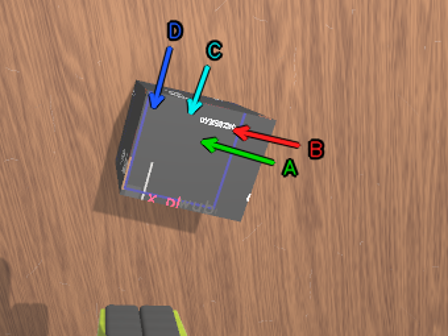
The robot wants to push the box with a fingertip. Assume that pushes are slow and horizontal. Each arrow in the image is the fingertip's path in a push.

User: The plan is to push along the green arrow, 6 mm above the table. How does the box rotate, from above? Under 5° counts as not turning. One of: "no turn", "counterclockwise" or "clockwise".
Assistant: no turn
